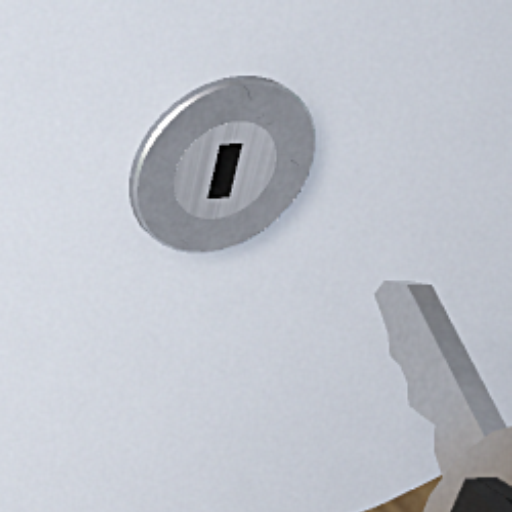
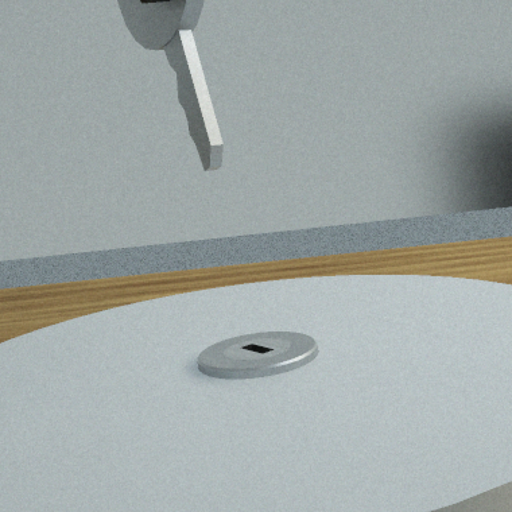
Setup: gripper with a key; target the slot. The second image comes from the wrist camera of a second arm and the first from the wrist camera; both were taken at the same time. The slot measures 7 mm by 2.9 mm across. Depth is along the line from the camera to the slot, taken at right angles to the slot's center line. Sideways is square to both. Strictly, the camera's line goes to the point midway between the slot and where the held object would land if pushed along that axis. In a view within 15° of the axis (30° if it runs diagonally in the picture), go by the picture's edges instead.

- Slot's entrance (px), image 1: [224, 171]
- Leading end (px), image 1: [390, 287]
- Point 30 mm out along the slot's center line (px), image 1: [348, 267]
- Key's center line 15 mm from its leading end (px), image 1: [446, 399]
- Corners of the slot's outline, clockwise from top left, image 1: [219, 144], [242, 142], [229, 197], [206, 199]
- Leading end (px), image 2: [213, 168]
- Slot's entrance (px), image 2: [257, 348]
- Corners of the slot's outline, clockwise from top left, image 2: [239, 348], [251, 343], [274, 349], [262, 354]
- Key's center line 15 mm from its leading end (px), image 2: [188, 82]
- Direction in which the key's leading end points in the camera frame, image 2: [0.27, 0.96, 0.05]
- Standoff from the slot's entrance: 33.1 mm
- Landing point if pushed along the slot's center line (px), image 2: [240, 352]
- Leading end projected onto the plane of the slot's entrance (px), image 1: [246, 177]

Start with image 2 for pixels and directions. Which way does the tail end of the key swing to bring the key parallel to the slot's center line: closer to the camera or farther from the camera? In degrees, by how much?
18.0° closer

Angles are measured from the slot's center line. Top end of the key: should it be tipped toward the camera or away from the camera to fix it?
toward

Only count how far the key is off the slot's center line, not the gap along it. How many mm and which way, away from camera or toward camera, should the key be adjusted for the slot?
0.9 mm away from the camera.

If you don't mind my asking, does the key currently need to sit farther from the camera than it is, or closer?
farther

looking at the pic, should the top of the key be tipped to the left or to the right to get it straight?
right

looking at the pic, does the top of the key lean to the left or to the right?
left

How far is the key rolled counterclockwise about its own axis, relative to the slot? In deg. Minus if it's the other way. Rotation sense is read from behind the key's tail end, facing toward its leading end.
-3.3
